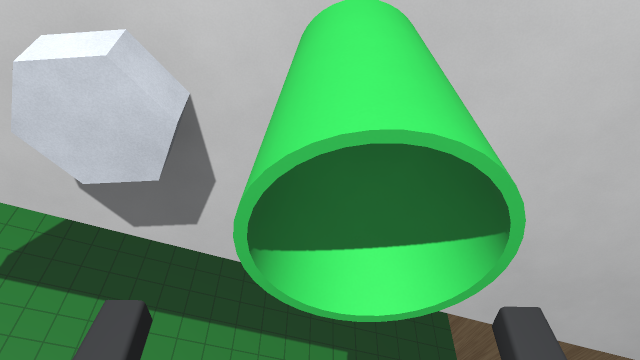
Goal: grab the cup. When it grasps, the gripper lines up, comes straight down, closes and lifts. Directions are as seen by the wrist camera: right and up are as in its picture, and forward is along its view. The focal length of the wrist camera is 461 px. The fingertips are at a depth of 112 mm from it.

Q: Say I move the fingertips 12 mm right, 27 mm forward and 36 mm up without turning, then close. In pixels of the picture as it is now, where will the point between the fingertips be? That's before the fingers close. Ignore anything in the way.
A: (362, 169)

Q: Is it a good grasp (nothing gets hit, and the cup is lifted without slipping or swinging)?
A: Yes

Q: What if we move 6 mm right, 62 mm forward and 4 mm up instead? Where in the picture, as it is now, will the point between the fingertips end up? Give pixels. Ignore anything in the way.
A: (335, 257)

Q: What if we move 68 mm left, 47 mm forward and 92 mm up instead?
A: (124, 8)

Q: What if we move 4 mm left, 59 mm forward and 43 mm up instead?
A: (310, 151)

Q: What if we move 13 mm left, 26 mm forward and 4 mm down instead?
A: (277, 302)
